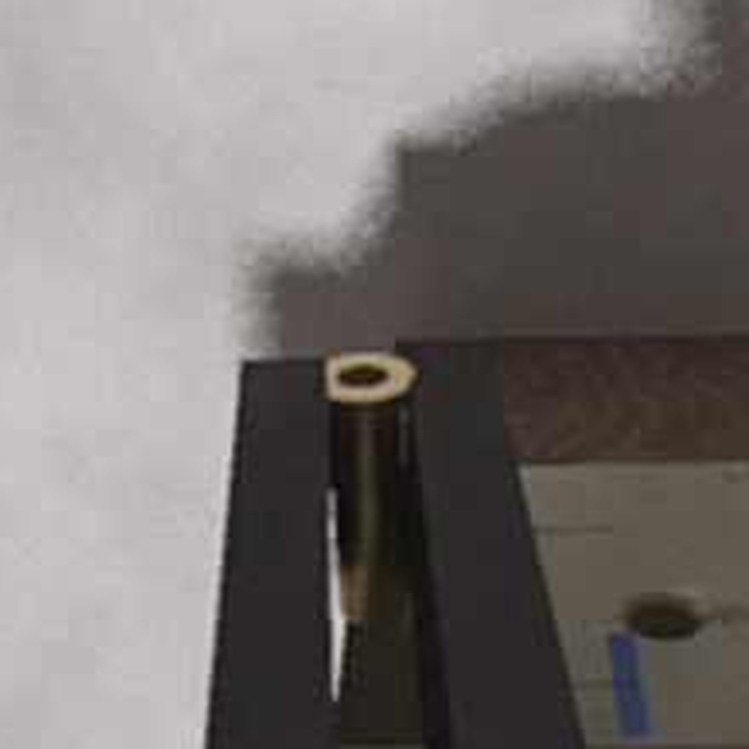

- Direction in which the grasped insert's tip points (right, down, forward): [0.03, 0.91, 0.42]
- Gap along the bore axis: 1.5 mm
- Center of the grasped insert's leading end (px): [373, 604]
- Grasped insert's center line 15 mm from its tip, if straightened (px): [368, 471]
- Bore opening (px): [663, 616]
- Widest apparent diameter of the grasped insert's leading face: 71 px
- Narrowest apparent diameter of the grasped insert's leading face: 41 px
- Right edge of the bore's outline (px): [700, 616]
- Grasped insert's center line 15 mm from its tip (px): [367, 475]
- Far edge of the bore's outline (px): [659, 596]

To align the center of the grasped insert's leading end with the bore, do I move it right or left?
Right

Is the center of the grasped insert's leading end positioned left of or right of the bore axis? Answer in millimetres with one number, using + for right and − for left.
-29.0

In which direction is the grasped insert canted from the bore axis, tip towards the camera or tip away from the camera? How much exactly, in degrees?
3 deg away

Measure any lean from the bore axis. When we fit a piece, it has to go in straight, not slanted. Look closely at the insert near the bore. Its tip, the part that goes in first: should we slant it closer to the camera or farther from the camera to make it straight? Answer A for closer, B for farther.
A
